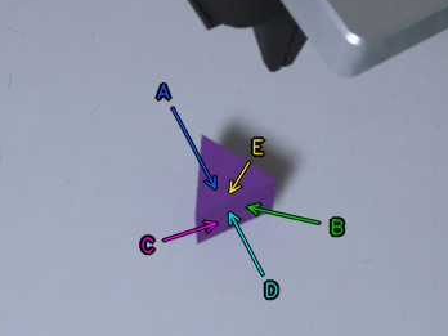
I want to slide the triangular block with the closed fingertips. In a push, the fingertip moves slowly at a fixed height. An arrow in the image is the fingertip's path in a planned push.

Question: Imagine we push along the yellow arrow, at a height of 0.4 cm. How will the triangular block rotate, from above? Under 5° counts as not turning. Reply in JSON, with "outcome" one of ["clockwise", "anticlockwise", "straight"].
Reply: {"outcome": "straight"}
